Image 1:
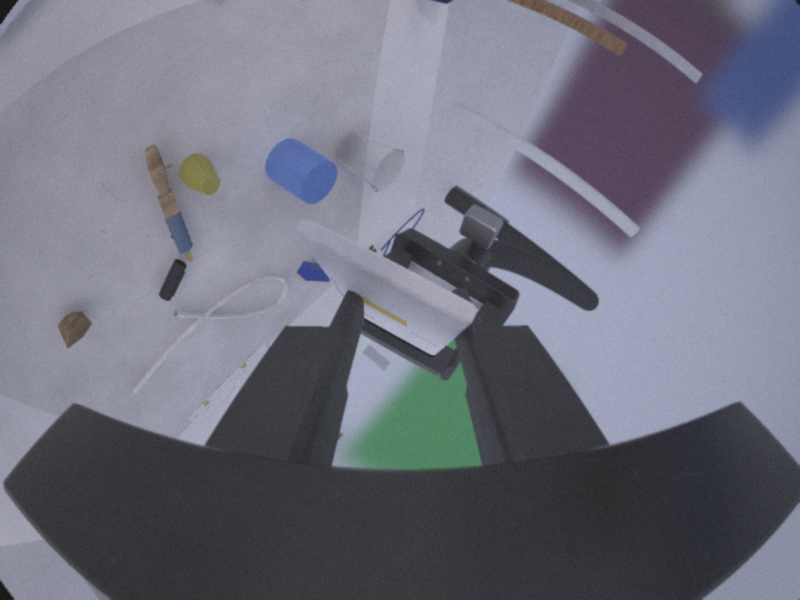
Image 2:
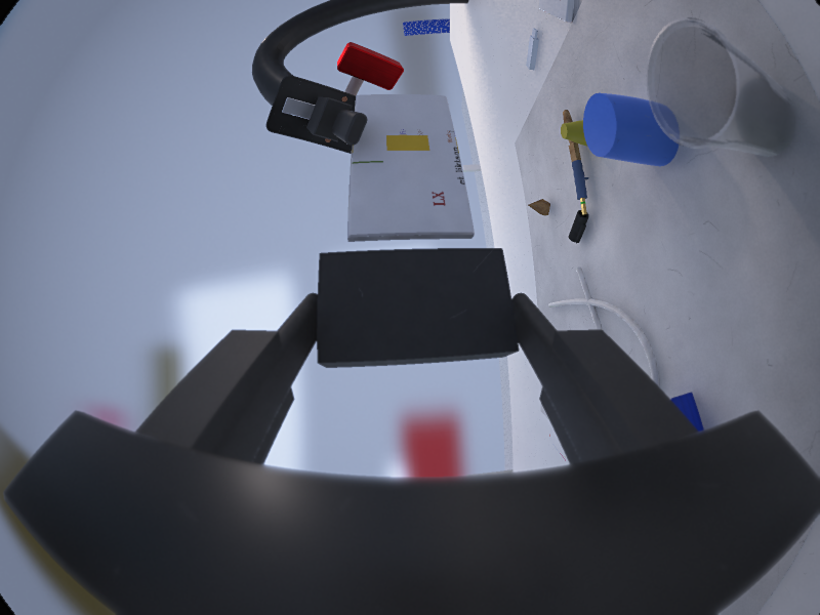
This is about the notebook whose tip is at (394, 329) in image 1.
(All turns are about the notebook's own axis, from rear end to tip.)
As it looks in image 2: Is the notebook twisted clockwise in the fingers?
No

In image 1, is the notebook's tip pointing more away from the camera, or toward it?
Away
